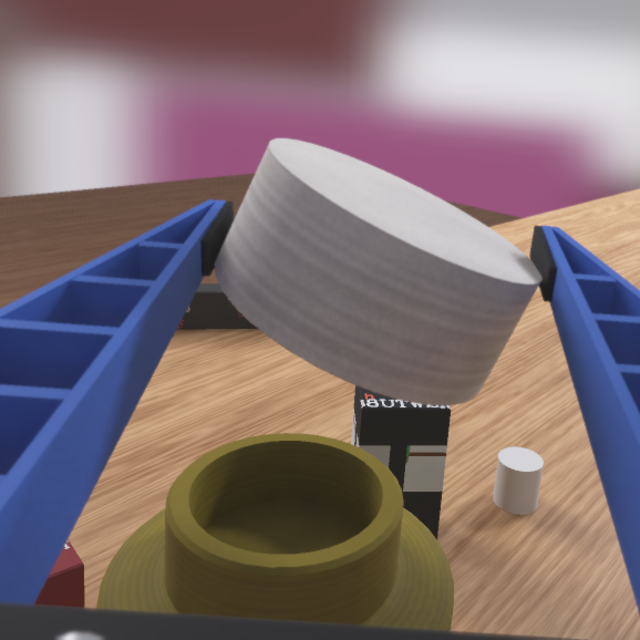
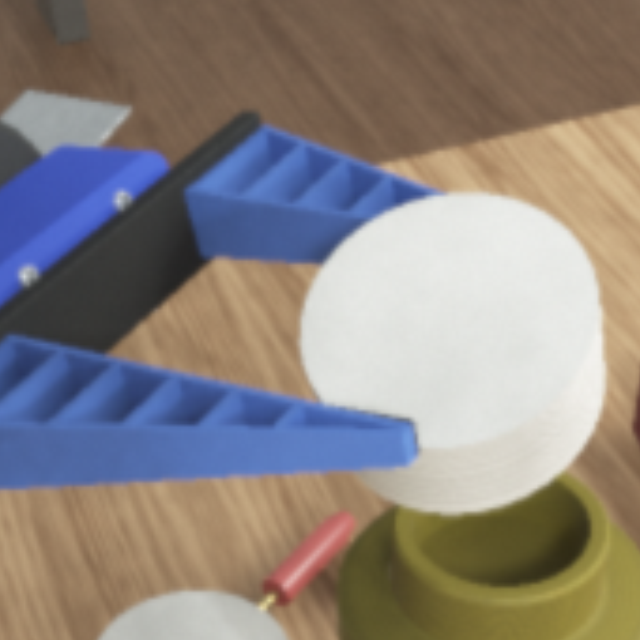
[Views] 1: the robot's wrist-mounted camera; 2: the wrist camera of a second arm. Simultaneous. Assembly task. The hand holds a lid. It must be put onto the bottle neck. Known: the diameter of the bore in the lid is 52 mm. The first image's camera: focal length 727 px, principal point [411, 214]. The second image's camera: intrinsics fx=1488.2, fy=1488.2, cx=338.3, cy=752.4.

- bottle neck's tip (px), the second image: [500, 523]
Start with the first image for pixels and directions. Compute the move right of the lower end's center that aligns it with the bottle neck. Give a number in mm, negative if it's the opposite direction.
-10.9
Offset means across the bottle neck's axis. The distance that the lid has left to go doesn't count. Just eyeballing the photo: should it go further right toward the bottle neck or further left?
It should go further left.
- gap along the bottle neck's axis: 42.8 mm
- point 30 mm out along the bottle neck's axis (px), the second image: [509, 418]
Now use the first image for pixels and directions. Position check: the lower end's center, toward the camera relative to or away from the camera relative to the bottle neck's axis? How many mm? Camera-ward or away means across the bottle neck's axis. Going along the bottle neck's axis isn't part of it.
toward, 6.7 mm
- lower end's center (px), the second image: [463, 390]
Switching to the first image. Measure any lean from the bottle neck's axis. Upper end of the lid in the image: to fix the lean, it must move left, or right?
left
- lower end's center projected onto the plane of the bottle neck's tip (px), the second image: [455, 544]
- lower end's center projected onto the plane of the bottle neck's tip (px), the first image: [338, 510]
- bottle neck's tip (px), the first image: [288, 490]
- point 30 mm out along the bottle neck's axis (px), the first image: [295, 361]
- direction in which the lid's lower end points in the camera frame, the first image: [-0.44, 0.88, 0.18]
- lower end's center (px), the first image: [352, 317]
